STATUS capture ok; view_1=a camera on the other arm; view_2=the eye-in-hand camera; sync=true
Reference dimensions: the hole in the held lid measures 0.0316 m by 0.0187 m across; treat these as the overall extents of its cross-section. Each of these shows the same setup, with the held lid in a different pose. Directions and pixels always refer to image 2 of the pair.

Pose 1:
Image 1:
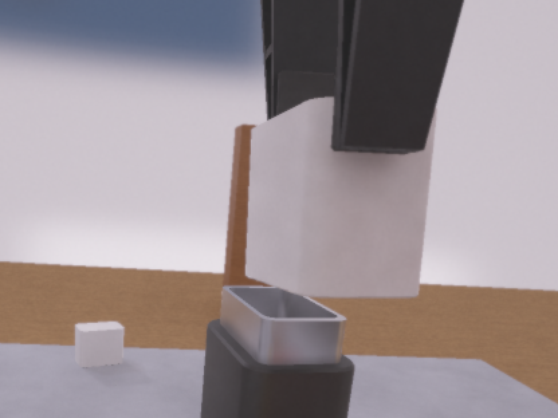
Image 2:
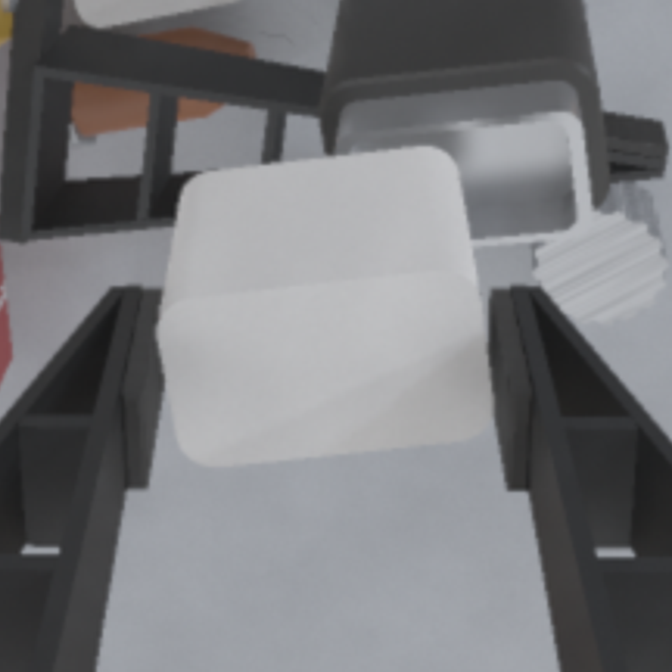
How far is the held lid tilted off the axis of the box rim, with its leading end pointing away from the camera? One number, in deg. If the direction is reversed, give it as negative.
2.1
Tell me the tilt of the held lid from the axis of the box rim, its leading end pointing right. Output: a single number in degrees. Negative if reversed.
-4.8
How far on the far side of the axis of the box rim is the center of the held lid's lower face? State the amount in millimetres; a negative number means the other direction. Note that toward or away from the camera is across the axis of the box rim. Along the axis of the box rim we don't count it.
4
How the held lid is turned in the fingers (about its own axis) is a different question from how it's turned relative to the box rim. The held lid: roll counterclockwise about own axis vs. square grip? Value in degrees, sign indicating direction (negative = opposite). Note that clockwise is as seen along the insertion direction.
7.5
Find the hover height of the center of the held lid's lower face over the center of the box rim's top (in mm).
7 mm

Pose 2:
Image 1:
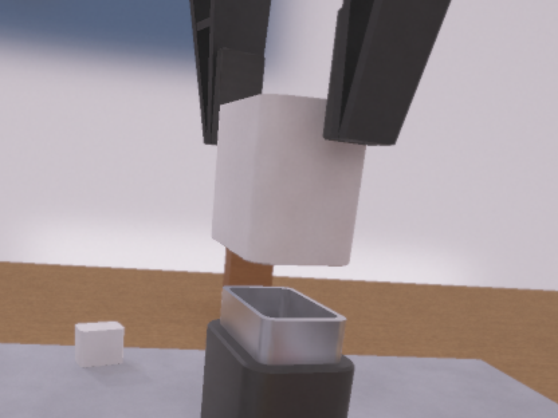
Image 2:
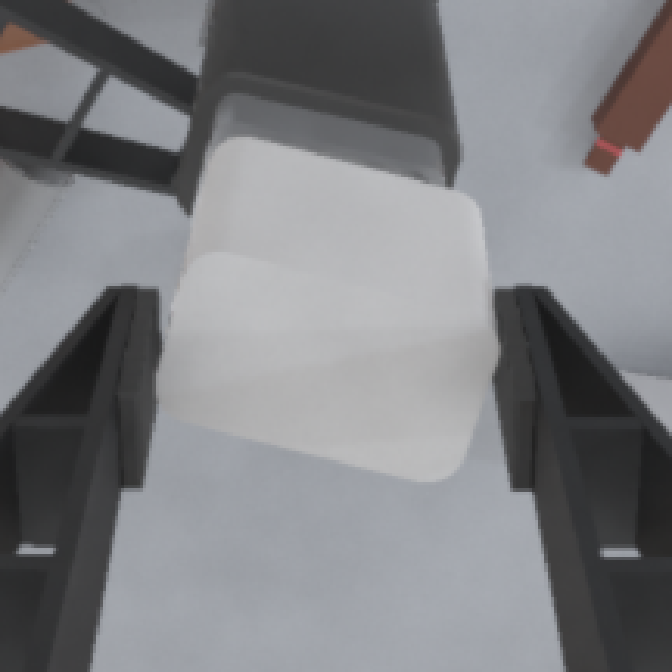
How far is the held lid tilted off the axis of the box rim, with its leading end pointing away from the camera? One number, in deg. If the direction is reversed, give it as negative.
1.0
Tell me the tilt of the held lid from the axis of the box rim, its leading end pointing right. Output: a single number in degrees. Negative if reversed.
1.4
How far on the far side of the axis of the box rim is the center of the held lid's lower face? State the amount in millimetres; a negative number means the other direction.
-1
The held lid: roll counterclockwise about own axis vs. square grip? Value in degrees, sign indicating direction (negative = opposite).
-15.1
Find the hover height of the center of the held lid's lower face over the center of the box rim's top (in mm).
11 mm

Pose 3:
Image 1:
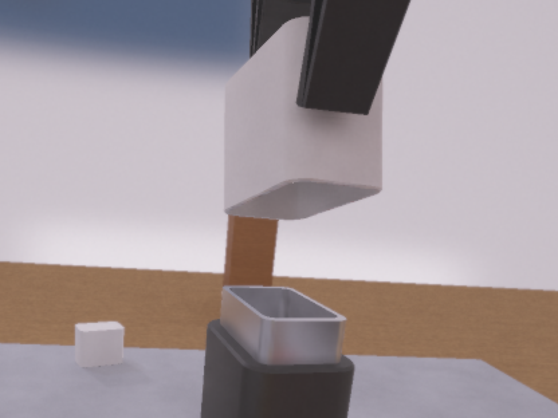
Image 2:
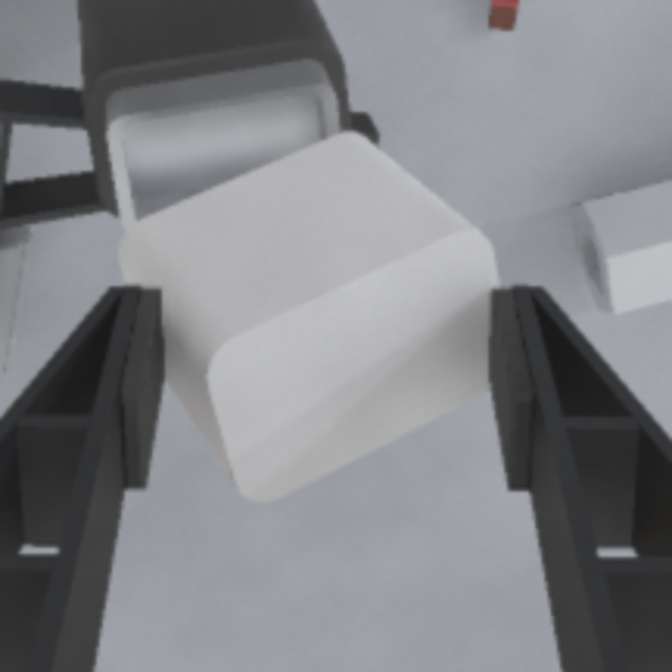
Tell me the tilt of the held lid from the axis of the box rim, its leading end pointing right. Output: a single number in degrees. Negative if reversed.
-15.8
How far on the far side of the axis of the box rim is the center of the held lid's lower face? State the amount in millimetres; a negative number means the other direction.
2
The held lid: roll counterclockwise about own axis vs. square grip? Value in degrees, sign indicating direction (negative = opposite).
12.8
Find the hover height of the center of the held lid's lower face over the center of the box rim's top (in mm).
21 mm
